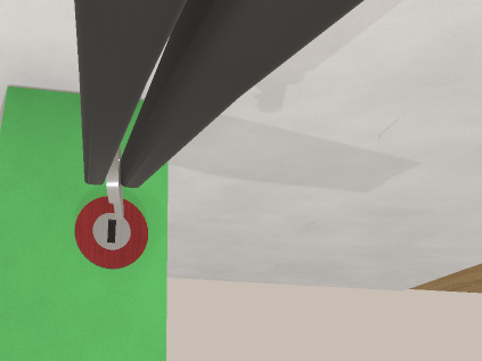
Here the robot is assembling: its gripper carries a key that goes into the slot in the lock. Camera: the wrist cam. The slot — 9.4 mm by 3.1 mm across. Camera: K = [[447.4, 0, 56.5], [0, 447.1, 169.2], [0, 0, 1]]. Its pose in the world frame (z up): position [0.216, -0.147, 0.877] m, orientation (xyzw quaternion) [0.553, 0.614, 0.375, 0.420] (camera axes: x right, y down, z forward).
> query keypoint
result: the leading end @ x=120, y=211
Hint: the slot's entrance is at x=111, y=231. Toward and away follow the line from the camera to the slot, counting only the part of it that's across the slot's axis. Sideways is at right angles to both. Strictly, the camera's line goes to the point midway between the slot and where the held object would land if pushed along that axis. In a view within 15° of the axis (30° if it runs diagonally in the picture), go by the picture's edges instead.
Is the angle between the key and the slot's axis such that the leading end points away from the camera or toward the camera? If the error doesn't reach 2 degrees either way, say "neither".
neither
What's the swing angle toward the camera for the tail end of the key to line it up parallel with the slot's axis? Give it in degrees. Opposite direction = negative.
+1
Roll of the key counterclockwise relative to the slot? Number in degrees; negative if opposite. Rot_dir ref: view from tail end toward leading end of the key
+2
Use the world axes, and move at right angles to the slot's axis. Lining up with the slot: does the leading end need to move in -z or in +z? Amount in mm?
+z, 4.4 mm
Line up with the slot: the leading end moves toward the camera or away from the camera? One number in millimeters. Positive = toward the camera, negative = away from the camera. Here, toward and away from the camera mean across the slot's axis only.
+4.4
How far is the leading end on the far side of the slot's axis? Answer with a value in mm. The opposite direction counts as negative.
+4.4
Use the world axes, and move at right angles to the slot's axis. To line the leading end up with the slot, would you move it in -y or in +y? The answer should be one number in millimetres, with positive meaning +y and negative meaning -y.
-1.0
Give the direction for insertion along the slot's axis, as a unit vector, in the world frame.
[1.00, 0.00, 0.00]
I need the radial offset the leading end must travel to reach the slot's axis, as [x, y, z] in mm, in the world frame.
[0.0, -1.0, 4.4]
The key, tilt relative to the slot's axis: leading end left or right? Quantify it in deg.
right, 16 degrees
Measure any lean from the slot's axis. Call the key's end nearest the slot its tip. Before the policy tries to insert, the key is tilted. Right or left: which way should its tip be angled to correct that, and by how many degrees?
Left, 16 degrees
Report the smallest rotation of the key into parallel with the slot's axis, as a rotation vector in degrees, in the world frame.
[0, 8, -13]
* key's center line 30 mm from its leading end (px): x=114, y=170
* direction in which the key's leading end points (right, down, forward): [0.18, 0.51, 0.84]
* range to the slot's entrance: 17.8 cm
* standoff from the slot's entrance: 12.4 mm
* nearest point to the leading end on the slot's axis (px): x=116, y=223
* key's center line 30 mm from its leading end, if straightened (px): x=136, y=184
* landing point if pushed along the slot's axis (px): x=114, y=220
